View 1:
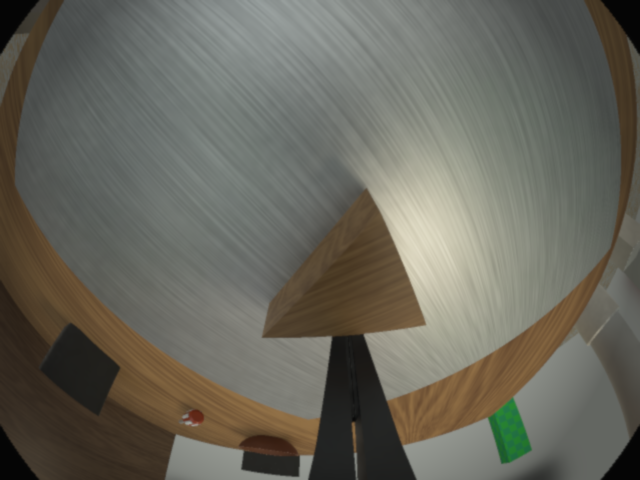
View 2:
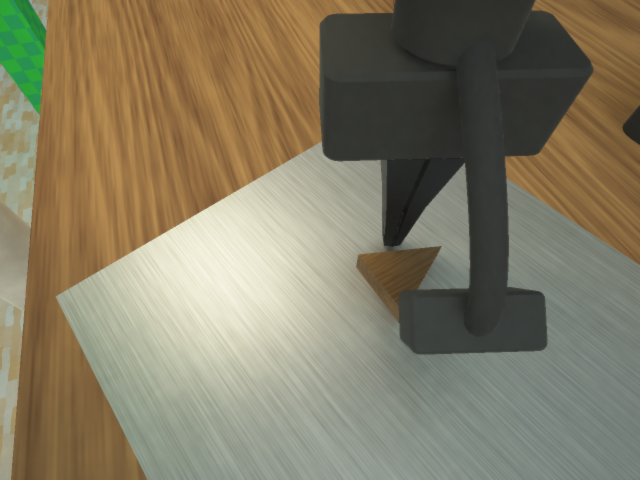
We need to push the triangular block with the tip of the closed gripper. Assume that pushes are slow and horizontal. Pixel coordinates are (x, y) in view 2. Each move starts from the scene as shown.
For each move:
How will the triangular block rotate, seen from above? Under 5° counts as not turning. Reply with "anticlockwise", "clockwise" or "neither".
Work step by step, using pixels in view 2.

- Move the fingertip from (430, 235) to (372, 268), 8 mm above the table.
Center of mass: (399, 275)
Looking along the push, its line passes 15 mm right of the center of mass.
Pushing on the right turns it counterclockwise.
Answer: anticlockwise

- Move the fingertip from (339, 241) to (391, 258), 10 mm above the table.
Center of mass: (399, 275)
Looking along the push, its line passes 11 mm left of the center of mass.
The fingertip meets that side 62° from head-on, so it slides along it, and the force ends up near the center of mass.
Answer: neither

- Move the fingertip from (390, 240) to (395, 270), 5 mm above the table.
Center of mass: (399, 275)
The line of the push goes through the center of mass.
That leaves almost no lever to turn it.
Answer: neither
